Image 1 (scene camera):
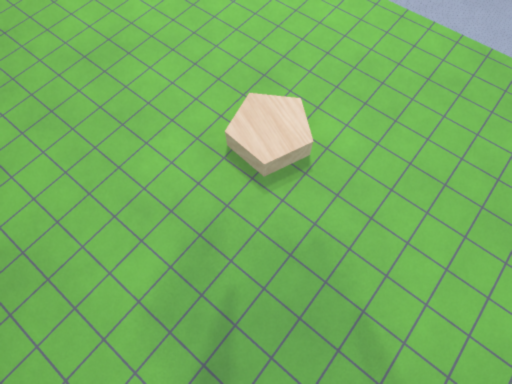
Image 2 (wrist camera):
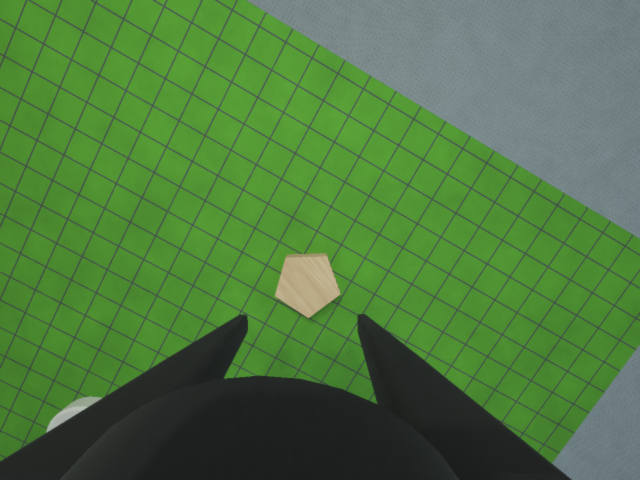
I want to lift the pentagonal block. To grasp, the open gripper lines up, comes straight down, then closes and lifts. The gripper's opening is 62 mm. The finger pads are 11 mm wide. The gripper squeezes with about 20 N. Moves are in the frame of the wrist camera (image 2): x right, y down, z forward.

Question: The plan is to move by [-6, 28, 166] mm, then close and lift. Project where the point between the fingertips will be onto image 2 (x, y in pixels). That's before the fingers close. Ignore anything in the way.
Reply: [305, 306]

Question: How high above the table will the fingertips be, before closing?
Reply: 8 mm

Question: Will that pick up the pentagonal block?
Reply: No.

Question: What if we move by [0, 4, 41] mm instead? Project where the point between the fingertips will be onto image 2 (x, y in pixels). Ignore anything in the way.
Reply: [306, 312]

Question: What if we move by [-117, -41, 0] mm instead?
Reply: [96, 251]

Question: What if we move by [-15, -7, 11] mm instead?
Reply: [279, 306]

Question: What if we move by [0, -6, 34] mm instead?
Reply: [305, 300]

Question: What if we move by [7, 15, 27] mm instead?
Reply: [316, 334]

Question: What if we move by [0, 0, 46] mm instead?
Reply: [306, 304]

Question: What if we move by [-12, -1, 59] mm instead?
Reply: [291, 299]

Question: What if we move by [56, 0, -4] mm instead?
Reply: [403, 324]
